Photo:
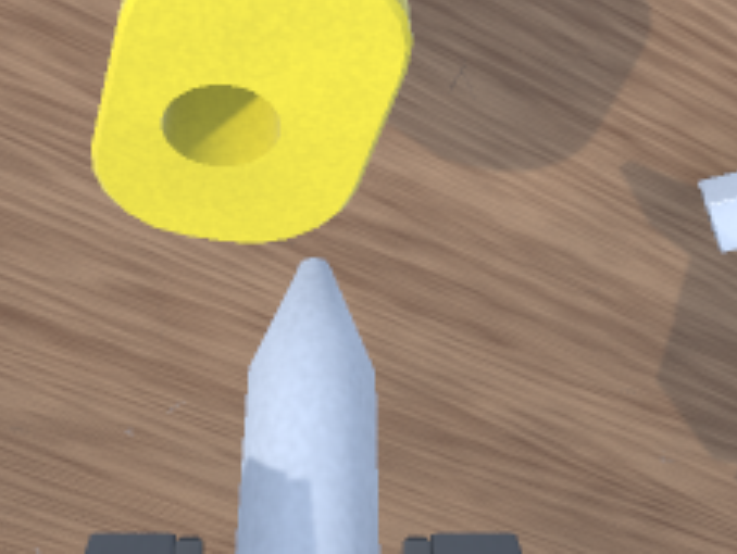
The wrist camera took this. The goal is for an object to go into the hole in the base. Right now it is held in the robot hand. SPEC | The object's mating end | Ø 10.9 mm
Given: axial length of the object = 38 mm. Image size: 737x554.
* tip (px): [314, 265]
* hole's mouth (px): [221, 126]
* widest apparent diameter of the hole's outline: 119 px
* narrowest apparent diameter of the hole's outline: 81 px
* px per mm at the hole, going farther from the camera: 7.0
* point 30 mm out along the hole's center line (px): [194, 453]
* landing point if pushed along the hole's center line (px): [313, 181]
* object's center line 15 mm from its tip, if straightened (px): [316, 433]

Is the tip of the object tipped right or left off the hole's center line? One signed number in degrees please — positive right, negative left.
2

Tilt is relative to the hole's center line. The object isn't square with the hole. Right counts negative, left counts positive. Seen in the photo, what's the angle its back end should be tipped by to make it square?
-2°

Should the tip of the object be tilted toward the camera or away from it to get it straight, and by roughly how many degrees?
Away from the camera, 5°

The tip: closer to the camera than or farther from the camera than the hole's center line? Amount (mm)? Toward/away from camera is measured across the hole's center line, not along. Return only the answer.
8 mm farther

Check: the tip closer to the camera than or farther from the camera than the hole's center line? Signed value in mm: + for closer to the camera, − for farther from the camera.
-8
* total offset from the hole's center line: 12 mm
